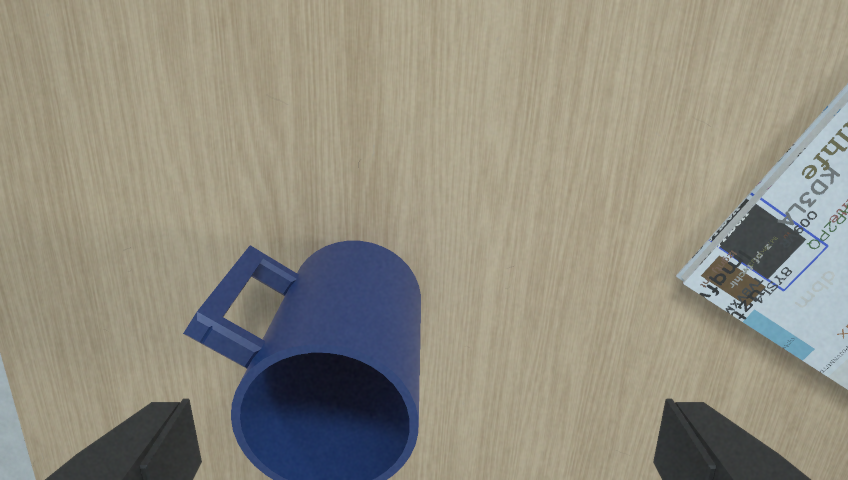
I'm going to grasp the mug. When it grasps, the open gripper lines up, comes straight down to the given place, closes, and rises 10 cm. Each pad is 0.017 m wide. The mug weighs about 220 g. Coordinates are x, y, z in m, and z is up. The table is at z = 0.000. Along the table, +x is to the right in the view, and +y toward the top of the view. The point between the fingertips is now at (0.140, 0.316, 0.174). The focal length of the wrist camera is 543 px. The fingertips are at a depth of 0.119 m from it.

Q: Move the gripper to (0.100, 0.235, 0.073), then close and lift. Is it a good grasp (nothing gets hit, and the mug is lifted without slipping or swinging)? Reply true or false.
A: true

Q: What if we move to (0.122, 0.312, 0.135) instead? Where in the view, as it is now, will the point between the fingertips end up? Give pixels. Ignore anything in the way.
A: (362, 346)

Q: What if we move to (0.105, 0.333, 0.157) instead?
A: (277, 321)
